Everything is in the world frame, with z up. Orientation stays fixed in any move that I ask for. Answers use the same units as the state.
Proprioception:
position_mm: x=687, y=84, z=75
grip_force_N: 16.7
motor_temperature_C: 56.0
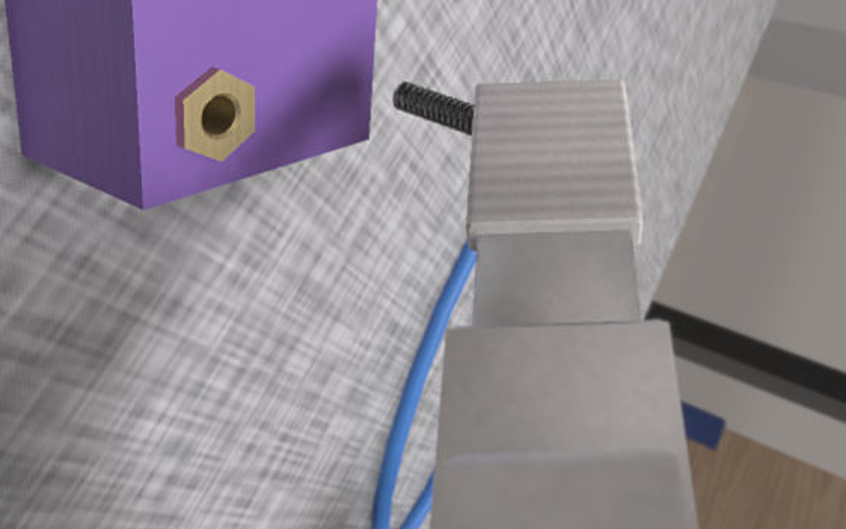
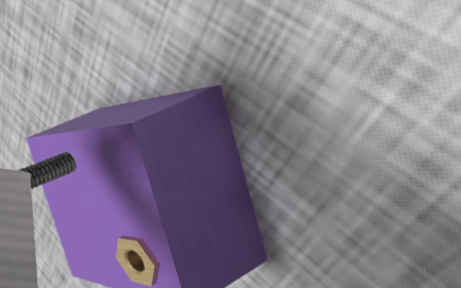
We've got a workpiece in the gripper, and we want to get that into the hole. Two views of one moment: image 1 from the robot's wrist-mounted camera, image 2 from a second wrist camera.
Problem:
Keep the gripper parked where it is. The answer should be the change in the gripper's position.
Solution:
x=0, y=0, z=0

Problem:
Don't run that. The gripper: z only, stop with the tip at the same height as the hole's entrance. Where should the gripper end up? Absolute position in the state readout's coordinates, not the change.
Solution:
x=687, y=84, z=65
